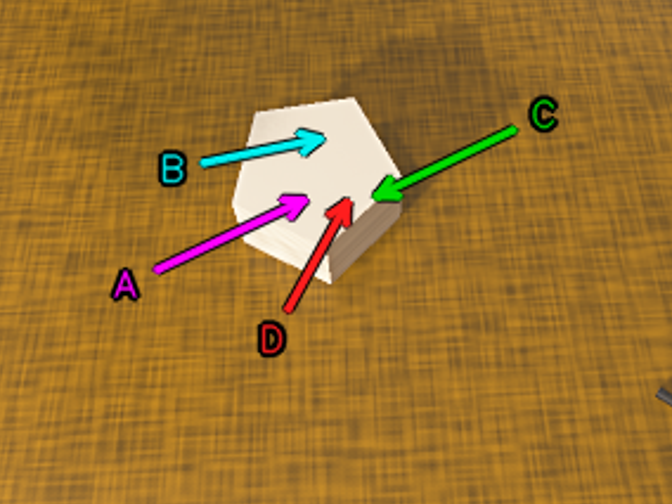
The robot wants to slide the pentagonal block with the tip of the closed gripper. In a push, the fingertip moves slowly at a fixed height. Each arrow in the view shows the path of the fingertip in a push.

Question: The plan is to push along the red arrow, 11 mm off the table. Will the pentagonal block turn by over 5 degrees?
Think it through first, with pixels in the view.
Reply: The push goes from (288, 309) to (347, 202).
In the view, it goes mostly up.
The center of mass is at (316, 186). Projected to the push's height, it's at (317, 192).
The push's line passes right of the center of mass.
Pushing up, right of the center of mass, turns it counterclockwise.
Answer: Yes.
